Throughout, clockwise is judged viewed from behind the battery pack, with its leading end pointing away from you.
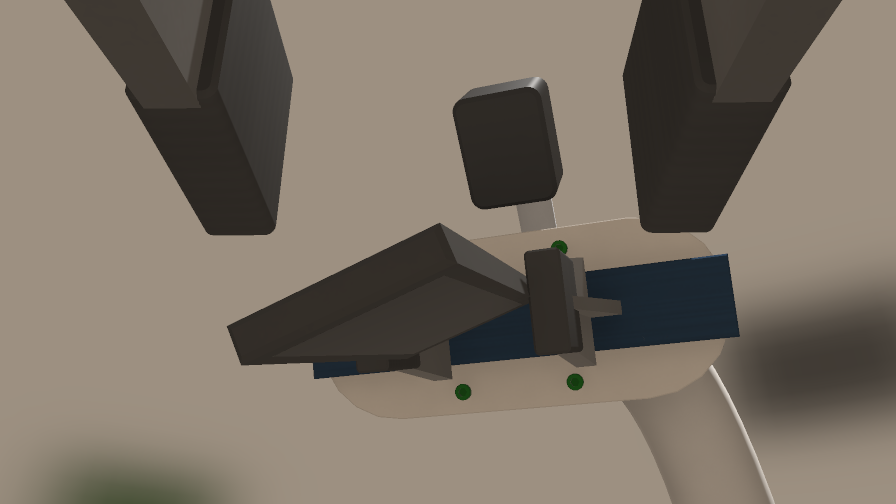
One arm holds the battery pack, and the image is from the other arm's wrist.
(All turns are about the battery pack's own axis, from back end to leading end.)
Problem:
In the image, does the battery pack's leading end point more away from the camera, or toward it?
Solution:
Toward

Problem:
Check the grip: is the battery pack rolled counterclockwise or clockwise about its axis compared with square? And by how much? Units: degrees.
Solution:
18° clockwise
